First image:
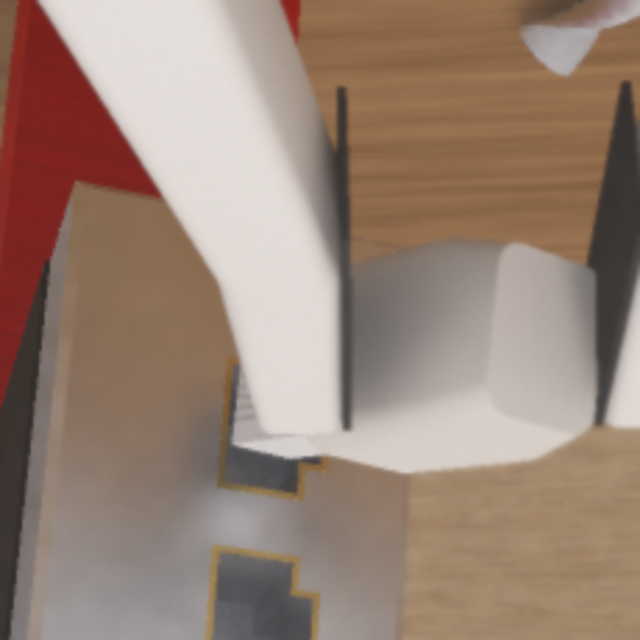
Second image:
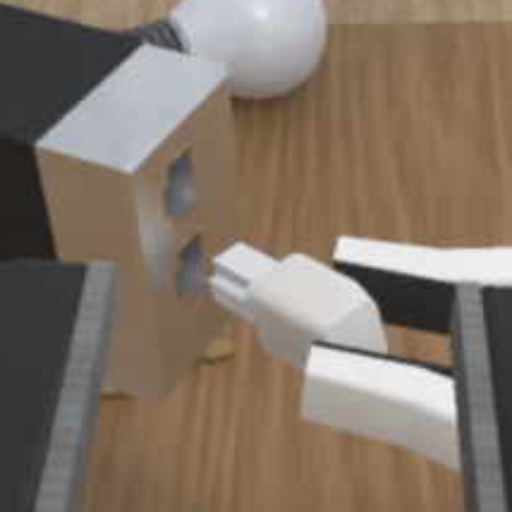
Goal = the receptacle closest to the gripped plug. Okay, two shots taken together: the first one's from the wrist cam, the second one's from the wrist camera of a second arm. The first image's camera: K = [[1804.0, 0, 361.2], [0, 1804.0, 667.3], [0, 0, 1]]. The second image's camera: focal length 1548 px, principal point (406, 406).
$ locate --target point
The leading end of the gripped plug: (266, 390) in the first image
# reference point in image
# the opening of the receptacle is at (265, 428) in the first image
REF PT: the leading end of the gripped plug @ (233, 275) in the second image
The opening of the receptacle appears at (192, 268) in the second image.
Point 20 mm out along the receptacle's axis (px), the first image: (322, 345)

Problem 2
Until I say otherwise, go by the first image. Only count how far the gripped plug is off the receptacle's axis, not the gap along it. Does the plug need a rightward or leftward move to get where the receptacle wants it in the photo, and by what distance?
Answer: Rightward, 1.9 mm

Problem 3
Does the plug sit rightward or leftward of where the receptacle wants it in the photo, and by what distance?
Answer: Leftward, 1.9 mm
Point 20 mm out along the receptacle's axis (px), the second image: (285, 297)

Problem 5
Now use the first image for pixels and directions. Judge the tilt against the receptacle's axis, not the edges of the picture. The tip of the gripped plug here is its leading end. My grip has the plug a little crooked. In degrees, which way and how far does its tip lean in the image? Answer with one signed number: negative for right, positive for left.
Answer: 22°

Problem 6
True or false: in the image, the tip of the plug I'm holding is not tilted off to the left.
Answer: False
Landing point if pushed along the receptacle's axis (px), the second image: (197, 264)

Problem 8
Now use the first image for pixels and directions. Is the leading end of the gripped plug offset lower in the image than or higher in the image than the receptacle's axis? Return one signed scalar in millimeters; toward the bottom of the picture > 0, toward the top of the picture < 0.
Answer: -0.6

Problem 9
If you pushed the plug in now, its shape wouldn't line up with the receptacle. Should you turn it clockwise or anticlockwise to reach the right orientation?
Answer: Turn it clockwise.

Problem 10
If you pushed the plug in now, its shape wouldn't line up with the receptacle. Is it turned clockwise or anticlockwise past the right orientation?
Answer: It's turned anticlockwise past it.
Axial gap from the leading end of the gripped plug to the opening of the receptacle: 7.9 mm
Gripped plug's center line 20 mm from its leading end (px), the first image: (405, 365)

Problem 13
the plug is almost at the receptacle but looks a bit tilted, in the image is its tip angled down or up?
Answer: its tip is angled up.

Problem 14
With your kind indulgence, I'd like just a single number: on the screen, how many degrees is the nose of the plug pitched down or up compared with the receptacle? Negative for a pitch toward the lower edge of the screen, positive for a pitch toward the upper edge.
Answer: +12°
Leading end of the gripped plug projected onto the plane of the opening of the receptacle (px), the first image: (246, 421)
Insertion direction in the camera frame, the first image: [-0.30, 0.24, 0.92]
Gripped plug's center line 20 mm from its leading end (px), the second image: (298, 310)
